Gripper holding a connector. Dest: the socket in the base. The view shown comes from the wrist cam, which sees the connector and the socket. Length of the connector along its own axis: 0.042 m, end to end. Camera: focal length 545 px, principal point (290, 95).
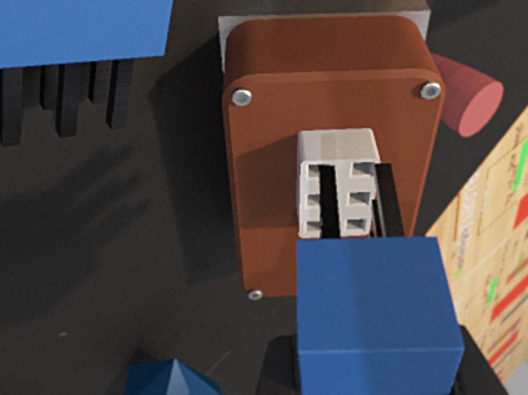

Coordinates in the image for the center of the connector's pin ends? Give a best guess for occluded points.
(352, 205)

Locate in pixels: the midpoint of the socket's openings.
(337, 200)

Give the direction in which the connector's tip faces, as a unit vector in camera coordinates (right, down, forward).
[0.00, -0.64, 0.77]

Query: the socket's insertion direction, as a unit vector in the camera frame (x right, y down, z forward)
[-0.06, -0.63, 0.77]

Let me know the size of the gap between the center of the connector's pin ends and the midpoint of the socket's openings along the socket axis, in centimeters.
1.93

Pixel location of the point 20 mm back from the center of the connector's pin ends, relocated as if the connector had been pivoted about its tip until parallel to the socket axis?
(367, 282)

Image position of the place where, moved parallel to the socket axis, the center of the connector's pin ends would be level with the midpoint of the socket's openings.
(341, 146)

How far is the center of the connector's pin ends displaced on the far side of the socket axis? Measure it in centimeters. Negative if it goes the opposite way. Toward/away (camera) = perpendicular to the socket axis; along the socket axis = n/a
-2.10

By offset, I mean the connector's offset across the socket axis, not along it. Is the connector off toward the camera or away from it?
toward

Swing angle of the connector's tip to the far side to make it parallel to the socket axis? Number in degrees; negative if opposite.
0

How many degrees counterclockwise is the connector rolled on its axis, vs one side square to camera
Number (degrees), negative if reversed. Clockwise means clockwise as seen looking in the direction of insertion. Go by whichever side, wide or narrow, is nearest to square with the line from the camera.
-5

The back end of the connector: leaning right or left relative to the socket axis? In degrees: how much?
4° left

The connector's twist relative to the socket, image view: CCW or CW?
CCW

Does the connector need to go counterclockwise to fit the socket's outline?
No
